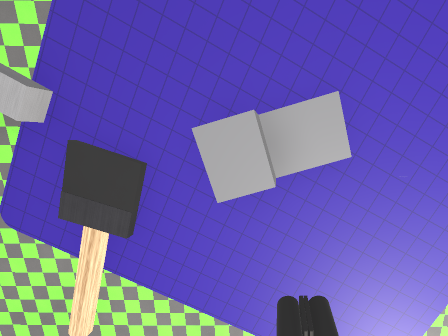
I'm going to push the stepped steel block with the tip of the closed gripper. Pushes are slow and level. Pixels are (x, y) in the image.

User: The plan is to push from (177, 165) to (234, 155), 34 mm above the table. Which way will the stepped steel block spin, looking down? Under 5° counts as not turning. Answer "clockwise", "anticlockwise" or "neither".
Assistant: neither
